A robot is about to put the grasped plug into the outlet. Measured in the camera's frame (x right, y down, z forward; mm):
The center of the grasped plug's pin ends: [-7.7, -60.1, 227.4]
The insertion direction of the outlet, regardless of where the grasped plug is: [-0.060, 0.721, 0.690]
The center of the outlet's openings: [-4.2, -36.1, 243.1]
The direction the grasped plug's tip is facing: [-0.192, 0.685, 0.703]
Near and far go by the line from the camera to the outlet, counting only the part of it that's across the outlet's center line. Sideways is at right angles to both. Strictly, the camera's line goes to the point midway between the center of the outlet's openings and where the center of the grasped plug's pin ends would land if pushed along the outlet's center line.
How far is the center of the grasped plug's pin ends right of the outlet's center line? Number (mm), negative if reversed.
-5.2

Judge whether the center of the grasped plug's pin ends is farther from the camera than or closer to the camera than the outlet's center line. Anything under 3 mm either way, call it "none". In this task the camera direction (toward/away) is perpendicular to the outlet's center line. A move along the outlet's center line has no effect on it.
farther

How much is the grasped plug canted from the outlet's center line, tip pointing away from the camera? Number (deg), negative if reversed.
2

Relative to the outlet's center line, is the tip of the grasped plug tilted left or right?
left
